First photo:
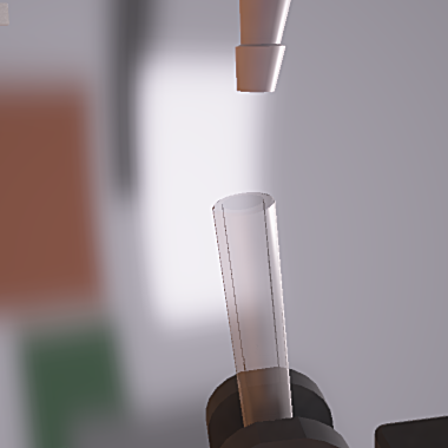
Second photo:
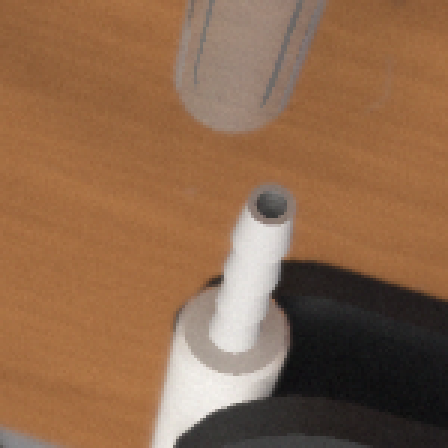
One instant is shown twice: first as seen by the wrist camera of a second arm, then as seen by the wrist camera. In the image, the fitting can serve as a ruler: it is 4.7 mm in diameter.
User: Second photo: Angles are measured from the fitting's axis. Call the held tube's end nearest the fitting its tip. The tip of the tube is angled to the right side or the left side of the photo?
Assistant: It is angled to the left side.
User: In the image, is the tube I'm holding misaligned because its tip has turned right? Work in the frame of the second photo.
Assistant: No
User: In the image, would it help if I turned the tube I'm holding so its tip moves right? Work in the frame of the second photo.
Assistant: Yes
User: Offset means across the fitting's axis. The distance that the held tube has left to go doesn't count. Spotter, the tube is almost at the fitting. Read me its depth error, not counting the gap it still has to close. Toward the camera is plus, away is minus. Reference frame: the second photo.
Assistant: +2.3 mm
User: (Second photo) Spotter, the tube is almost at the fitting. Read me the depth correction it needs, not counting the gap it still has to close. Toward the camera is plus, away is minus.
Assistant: -2.3 mm
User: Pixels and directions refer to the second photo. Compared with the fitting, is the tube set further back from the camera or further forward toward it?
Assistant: Further forward
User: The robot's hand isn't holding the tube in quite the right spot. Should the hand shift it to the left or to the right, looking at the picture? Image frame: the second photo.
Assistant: It should shift it to the right.
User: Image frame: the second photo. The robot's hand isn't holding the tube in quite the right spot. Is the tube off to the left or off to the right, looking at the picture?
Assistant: It's off to the left.
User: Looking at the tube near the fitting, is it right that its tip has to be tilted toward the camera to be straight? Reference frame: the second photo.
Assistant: Yes
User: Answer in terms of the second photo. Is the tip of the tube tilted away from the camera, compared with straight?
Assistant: Yes
